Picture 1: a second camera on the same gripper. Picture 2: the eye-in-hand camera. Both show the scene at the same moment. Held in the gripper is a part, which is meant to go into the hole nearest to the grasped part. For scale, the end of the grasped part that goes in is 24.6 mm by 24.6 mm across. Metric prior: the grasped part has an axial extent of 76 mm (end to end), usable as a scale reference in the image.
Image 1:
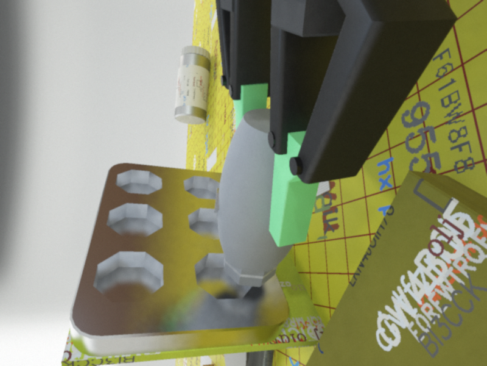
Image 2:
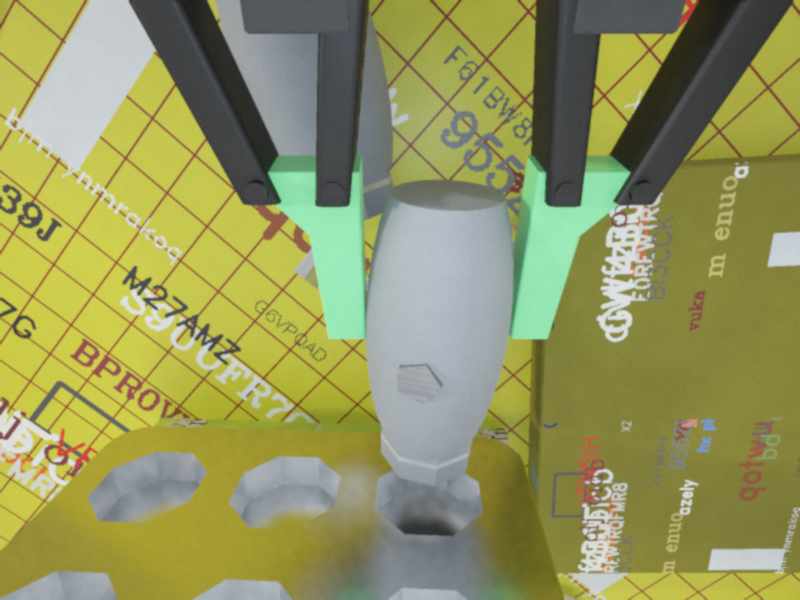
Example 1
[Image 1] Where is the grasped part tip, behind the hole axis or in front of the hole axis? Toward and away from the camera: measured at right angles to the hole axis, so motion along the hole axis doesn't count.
Behind

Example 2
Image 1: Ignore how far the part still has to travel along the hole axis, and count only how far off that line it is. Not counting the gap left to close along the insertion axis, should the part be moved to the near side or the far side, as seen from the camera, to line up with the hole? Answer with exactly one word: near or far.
near

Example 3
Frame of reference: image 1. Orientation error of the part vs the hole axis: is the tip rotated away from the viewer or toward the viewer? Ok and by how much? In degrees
5° away
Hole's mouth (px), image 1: (224, 274)
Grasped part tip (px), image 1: (248, 266)
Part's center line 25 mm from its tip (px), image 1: (257, 228)
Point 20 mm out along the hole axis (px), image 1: (233, 244)
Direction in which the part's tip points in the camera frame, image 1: [-0.14, 0.82, 0.56]
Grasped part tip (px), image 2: (426, 452)
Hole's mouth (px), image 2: (428, 494)
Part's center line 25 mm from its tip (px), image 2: (431, 382)
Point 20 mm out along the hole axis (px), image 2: (429, 432)
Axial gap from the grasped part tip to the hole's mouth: 5.1 mm
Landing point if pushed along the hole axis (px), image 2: (425, 467)
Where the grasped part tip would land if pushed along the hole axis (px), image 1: (246, 273)

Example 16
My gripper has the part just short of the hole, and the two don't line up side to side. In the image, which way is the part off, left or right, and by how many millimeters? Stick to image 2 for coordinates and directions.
Left, 0.9 mm
